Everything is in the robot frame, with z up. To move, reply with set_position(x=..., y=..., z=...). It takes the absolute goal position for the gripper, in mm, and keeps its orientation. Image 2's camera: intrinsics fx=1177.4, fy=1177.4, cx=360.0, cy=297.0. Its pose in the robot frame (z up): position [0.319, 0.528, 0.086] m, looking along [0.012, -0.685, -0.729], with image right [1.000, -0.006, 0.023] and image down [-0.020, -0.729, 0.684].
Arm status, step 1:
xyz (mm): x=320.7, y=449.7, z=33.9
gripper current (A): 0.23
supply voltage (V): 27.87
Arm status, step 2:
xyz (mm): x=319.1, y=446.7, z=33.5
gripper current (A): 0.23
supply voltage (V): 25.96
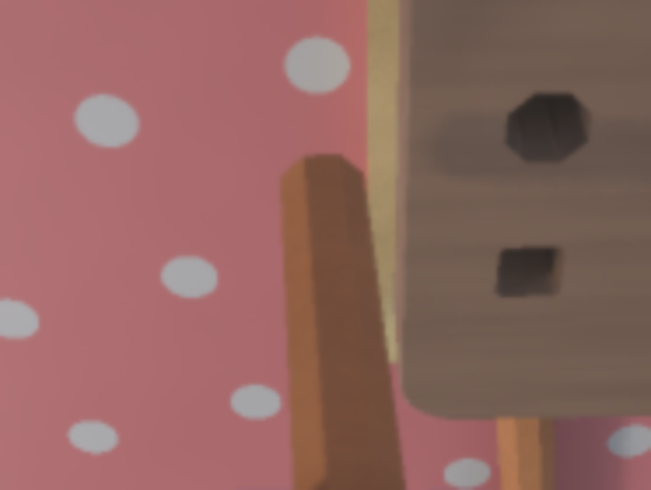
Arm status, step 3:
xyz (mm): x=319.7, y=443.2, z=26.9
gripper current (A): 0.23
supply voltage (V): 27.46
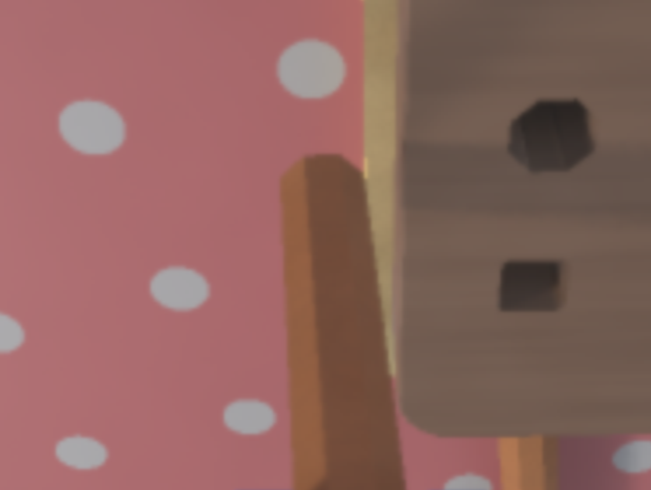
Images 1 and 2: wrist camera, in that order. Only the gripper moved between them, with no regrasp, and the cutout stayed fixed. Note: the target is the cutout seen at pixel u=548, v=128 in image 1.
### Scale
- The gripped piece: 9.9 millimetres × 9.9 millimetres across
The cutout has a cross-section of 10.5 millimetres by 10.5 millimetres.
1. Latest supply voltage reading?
27.46 V
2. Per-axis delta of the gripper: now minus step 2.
x=0.6, y=-3.5, z=-6.6
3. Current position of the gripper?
x=319.7, y=443.2, z=26.9
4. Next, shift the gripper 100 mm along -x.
set_position(x=219.7, y=443.2, z=26.9)
